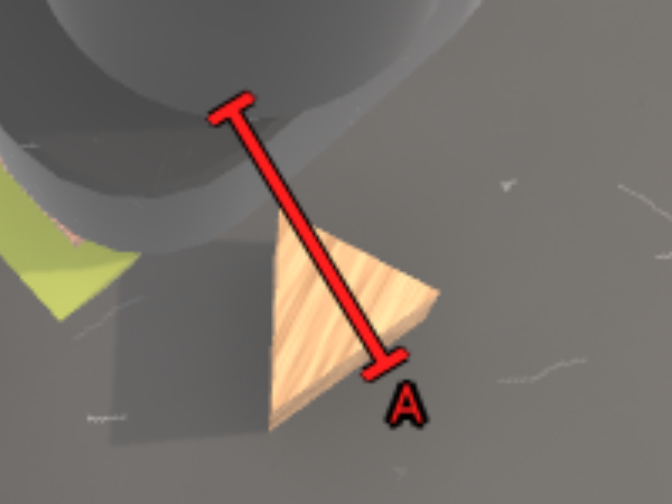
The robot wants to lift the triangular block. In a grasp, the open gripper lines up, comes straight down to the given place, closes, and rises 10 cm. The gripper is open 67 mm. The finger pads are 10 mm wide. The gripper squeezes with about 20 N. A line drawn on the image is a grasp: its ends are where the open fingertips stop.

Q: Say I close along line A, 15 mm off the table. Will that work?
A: Yes.
